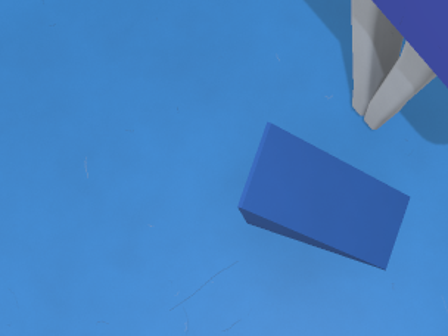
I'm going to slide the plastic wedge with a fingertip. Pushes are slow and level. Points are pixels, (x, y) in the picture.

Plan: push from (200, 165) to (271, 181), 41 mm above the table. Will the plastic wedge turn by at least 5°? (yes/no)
no
